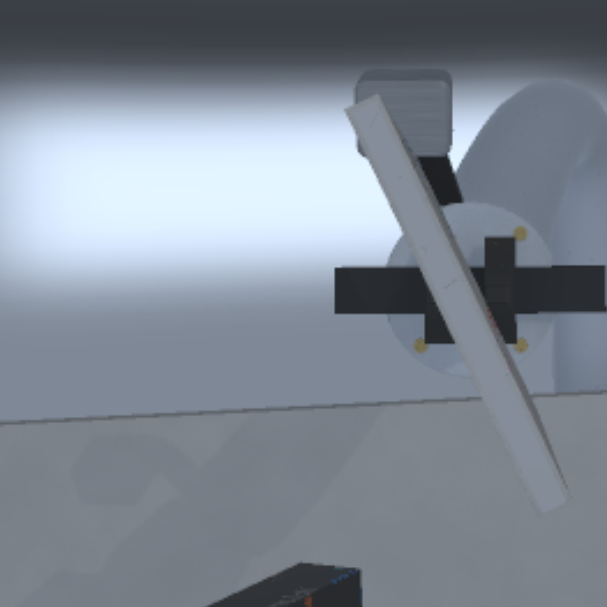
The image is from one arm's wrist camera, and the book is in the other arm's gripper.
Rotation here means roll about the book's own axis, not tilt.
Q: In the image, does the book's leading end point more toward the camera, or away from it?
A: Toward
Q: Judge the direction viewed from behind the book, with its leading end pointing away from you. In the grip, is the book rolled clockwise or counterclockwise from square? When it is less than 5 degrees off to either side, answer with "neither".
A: Clockwise
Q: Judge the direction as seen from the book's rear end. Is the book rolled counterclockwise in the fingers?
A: No
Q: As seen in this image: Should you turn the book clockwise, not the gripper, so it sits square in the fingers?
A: Yes
